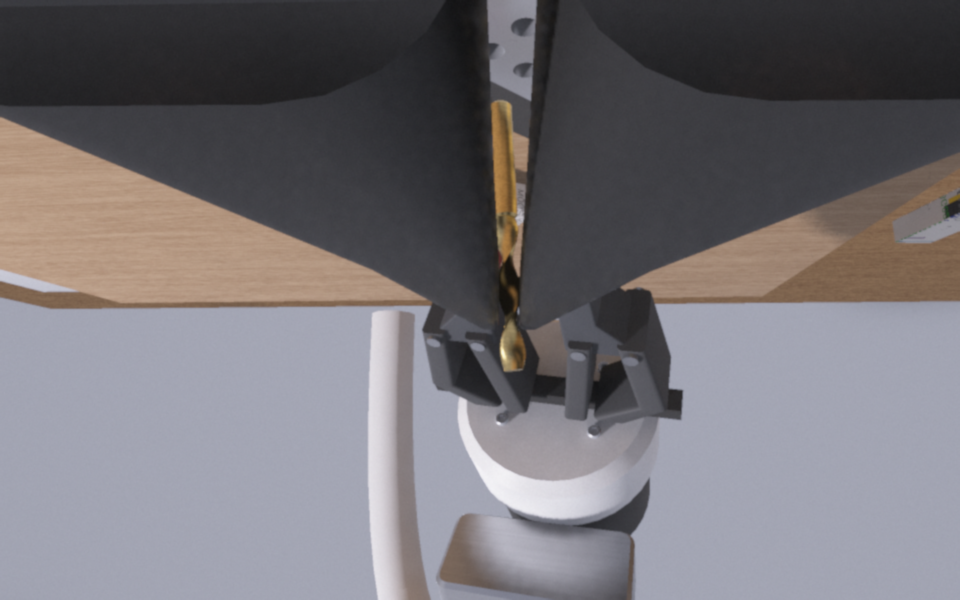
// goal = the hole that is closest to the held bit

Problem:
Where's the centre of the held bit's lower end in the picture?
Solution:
[499, 105]

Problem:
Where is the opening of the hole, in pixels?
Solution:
[491, 51]

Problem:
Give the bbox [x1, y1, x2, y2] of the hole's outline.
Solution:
[477, 42, 504, 59]

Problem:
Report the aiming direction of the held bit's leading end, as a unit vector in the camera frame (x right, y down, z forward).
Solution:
[-0.04, -0.98, 0.21]

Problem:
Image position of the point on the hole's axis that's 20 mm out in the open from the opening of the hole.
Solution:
[489, 127]

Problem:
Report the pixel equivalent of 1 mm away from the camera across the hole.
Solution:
2.6

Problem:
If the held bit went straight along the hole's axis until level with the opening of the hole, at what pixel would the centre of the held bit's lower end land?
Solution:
[500, 49]

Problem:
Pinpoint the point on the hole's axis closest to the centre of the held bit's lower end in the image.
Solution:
[490, 106]

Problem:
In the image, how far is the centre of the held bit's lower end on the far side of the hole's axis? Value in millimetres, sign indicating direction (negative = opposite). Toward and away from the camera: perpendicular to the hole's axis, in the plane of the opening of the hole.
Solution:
-1

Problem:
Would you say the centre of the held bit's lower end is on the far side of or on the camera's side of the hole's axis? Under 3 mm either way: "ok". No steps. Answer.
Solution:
ok

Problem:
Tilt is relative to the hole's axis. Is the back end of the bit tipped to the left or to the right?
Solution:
right

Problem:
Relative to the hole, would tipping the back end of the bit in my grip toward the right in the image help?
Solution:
No

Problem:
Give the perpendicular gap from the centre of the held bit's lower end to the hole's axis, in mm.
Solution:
2 mm
